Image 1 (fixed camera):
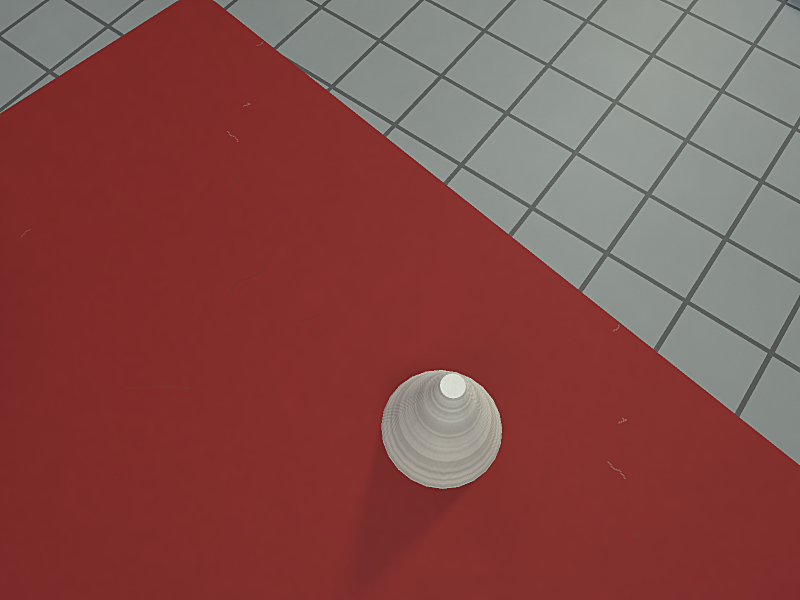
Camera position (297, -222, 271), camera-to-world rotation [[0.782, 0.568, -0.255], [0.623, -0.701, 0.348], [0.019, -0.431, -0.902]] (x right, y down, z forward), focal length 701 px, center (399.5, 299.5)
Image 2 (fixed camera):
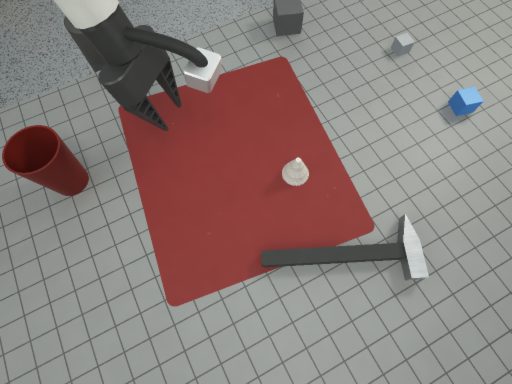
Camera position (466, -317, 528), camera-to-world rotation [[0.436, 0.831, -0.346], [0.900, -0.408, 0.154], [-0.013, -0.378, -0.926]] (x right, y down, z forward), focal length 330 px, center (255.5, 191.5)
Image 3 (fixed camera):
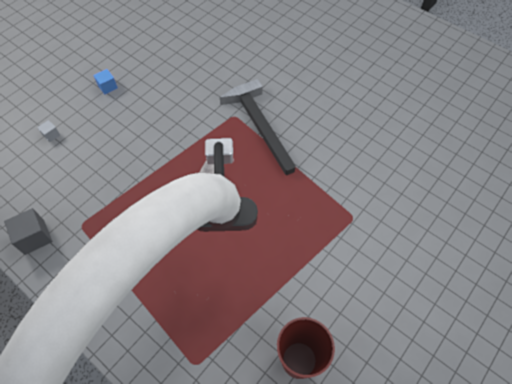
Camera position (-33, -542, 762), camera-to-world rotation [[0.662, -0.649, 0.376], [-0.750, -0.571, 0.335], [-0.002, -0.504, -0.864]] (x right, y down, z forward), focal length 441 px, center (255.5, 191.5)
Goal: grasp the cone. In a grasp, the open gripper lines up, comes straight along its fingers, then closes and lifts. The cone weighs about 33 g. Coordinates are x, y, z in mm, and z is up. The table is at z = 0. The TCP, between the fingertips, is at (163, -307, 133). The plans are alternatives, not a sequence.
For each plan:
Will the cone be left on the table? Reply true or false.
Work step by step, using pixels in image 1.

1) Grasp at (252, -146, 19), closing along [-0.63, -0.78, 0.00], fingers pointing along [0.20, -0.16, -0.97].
Open fingertips: (372, 387) and (470, 367)
Their height above the table: 19 mm
Way in: clear.
The fingers overlap it by 5 mm from their tips.
They only catch its edge, so the first finger pushes it aside.
Answer: true

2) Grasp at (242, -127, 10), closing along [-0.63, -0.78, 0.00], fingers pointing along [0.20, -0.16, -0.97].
Open fingertips: (383, 345) and (475, 327)
Their height above the table: 10 mm
Way in: clear.
Between the pads: nothing. They close 14 mm to the side of it.
Answer: true
